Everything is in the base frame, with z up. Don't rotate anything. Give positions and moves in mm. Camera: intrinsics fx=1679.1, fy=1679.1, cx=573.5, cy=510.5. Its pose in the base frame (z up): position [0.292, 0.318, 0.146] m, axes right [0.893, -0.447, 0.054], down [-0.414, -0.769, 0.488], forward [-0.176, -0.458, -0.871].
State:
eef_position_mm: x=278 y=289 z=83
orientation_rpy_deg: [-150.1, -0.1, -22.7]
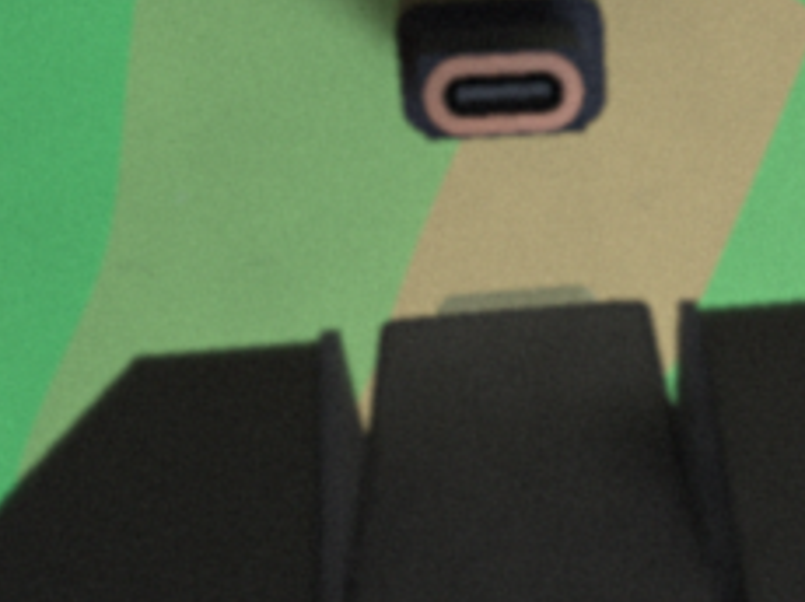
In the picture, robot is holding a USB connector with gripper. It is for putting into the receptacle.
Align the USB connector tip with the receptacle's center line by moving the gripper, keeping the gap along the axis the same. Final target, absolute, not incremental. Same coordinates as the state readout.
x=278 y=288 z=83

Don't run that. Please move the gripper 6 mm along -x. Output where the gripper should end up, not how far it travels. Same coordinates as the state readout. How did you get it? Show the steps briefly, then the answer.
Now at x=278 y=289 z=83
Move by x=-6 y=0 z=0
x: 278 - 6 = 272
y: 289 + 0 = 289
z: 83 + 0 = 83
So: x=272 y=289 z=83
